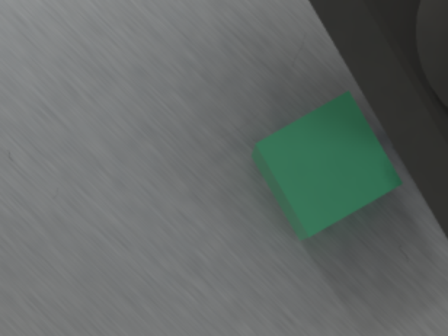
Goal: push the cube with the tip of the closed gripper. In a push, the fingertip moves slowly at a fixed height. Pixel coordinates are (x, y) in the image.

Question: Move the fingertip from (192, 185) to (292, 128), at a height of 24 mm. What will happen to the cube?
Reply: It slides, and turns clockwise by about 35° (seen from above).
